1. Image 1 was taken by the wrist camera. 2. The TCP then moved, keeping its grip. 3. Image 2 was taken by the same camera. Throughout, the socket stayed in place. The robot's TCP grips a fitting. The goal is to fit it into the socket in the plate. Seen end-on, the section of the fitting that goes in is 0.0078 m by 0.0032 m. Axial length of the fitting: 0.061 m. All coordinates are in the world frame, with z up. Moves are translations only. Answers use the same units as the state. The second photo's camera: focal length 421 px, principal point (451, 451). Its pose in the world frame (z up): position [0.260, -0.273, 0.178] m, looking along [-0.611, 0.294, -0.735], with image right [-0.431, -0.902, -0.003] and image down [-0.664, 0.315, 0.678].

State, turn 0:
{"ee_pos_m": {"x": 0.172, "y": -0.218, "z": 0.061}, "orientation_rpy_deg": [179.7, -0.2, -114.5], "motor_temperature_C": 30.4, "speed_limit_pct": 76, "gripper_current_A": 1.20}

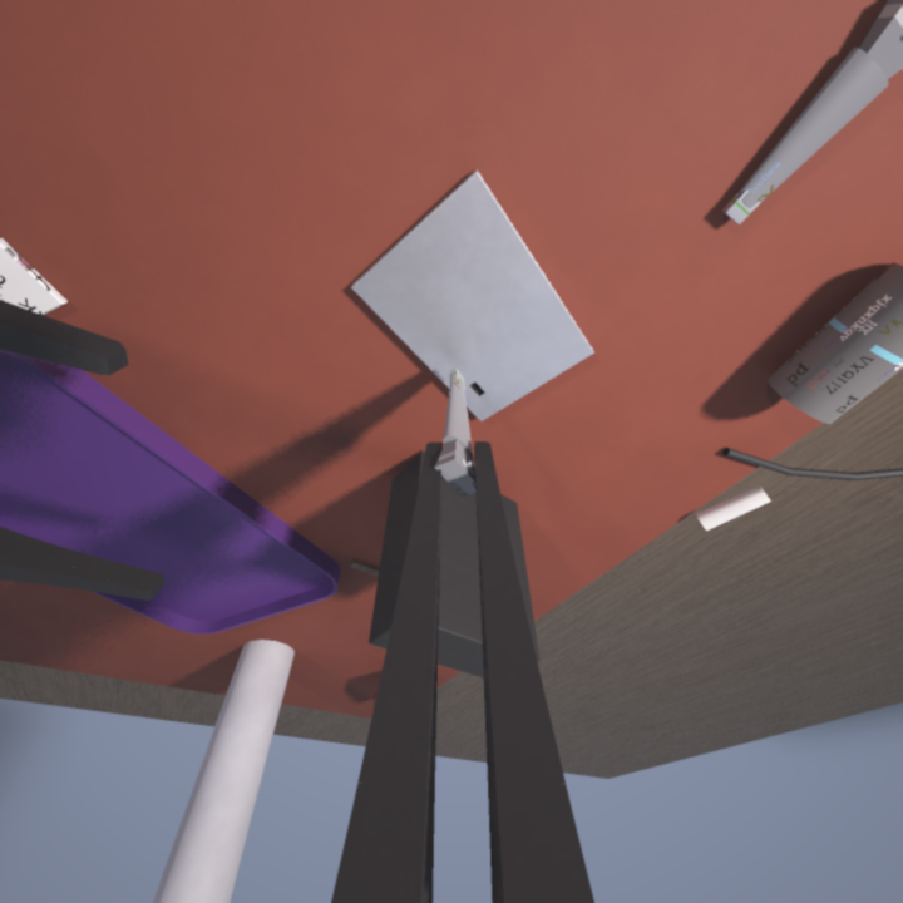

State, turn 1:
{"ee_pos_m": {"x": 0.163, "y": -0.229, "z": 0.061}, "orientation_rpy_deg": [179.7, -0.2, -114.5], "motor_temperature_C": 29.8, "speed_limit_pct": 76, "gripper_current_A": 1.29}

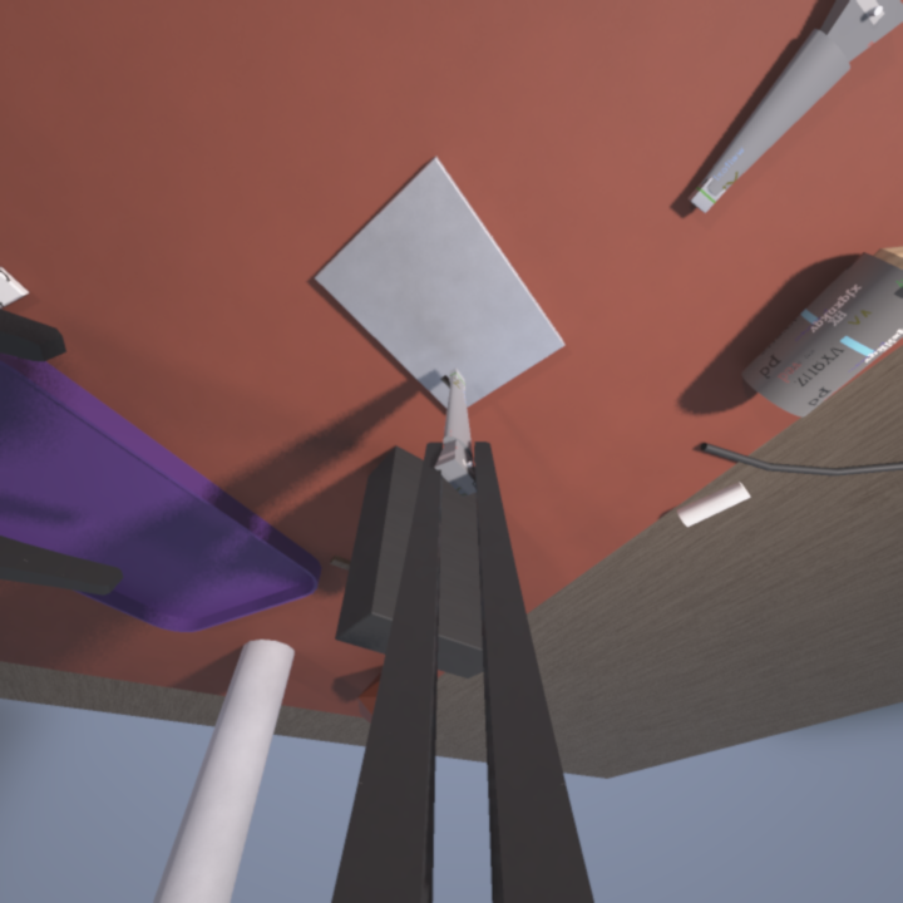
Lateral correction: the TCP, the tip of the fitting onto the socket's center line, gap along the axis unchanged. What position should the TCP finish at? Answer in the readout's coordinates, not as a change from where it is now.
{"x": 0.156, "y": -0.221, "z": 0.061}
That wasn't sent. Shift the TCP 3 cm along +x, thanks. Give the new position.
{"x": 0.193, "y": -0.229, "z": 0.061}
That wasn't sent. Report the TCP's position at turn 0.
{"x": 0.172, "y": -0.218, "z": 0.061}
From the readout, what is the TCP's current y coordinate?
-0.229
